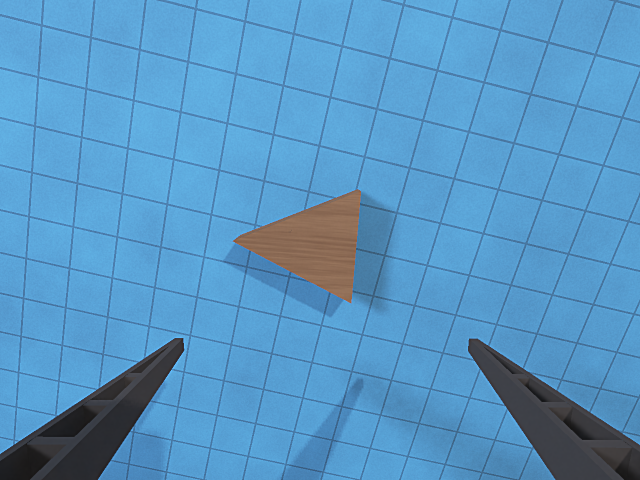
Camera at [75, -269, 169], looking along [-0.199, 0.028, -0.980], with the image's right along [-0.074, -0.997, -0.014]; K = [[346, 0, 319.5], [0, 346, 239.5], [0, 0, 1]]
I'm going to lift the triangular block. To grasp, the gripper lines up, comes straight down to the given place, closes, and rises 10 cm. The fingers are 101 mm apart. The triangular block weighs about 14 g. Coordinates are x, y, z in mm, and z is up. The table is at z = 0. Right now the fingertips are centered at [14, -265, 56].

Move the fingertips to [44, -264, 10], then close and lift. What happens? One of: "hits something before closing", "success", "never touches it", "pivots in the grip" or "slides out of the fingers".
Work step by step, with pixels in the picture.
Open fingertips: [211, 237] and [426, 236]
Their height above the table: 10 mm
Way in: clear.
The fingers overlap it by 6 mm from their tips.
Width at the pads: 56 mm
Once gripped, the pads press on it head-on.
Weight: about 14 g
Center of mass: [315, 242], 12 mm horizontally from the middle of where it's gripped
The pads can hold that.
Answer: success

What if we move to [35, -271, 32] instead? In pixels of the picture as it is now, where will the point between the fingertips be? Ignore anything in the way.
[336, 266]

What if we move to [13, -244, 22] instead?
[279, 312]

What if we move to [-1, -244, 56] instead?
[270, 386]

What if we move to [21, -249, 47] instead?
[281, 317]

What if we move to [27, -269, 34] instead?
[332, 288]

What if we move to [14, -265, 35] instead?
[325, 319]

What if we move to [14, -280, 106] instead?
[397, 456]

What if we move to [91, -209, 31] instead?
[167, 137]
